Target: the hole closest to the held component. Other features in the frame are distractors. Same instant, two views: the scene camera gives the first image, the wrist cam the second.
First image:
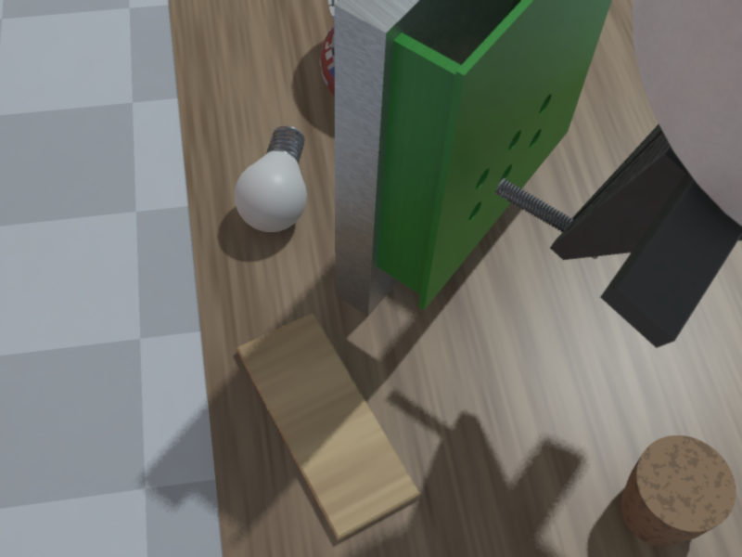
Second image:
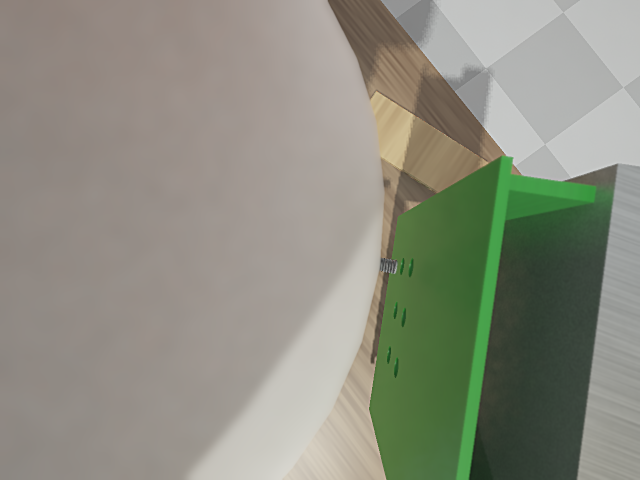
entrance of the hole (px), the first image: [482, 178]
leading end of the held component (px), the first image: [499, 186]
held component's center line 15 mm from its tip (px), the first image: [547, 213]
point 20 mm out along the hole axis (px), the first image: [545, 215]
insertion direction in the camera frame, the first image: [-0.81, -0.52, 0.28]
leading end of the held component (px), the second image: [395, 266]
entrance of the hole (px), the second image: [411, 267]
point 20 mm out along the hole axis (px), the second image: [352, 258]
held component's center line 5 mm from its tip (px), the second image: [381, 264]
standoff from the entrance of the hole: 5.2 mm
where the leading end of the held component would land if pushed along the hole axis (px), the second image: [411, 269]
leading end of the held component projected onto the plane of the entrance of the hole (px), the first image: [483, 176]
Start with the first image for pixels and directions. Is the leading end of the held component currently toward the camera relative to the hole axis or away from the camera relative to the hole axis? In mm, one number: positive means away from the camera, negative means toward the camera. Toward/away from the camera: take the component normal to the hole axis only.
-0.1
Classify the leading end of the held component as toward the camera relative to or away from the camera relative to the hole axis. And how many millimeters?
0.1 mm toward
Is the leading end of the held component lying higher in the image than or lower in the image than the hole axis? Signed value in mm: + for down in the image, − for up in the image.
-0.7
